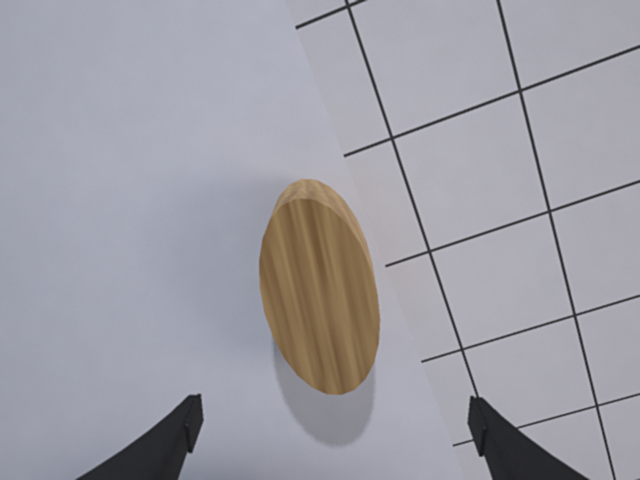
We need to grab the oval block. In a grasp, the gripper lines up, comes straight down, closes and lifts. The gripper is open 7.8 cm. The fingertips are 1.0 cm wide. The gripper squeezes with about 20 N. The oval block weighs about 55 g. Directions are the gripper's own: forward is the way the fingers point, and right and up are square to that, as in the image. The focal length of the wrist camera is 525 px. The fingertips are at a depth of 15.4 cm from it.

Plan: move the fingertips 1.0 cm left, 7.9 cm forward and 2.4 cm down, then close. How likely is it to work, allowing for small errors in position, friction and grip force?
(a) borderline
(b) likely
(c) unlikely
a

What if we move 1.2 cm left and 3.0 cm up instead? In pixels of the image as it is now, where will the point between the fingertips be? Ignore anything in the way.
[290, 315]

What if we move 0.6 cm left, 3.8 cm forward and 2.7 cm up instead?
[317, 271]

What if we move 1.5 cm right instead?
[387, 408]

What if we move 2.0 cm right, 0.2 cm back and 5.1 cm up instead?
[414, 247]
